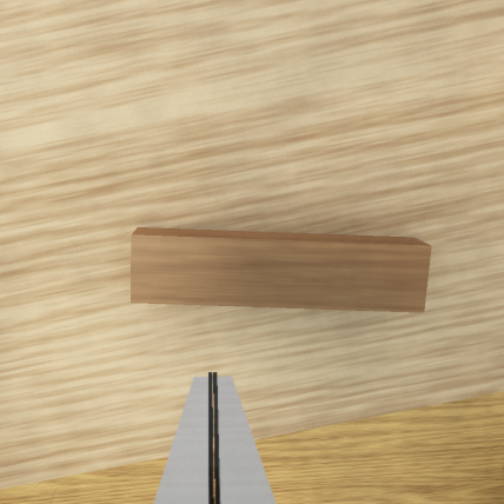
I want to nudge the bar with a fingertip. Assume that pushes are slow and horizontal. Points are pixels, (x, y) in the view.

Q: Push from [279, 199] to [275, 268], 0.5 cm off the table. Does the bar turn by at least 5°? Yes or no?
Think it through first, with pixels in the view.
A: In the view, it goes mostly down.
The center of mass is at [277, 268].
The push's line passes through the center of mass.
Pushing down, through the center of mass, slides it with almost no turn.
Answer: No
